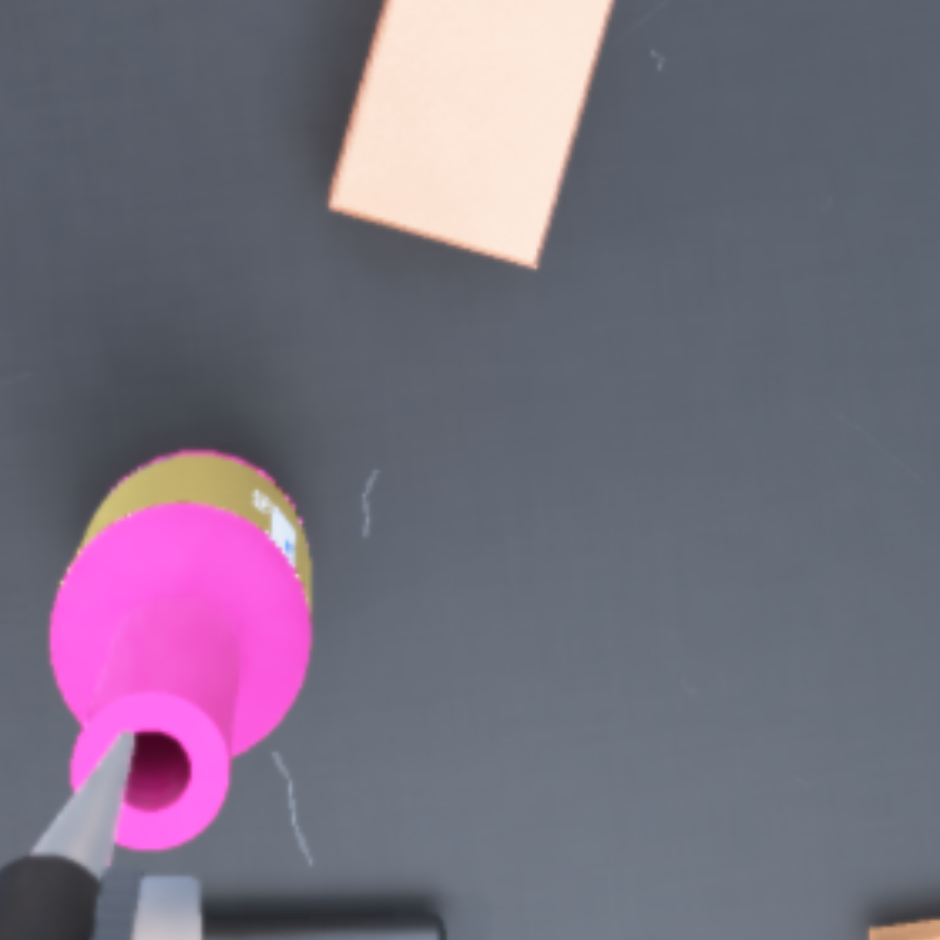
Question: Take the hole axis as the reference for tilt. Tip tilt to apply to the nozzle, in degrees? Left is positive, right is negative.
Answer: +2°
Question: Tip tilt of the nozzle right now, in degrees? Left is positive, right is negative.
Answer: -2°
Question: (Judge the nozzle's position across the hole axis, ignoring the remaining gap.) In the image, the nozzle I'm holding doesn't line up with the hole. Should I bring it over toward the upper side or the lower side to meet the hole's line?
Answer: lower
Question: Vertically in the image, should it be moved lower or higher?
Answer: Lower
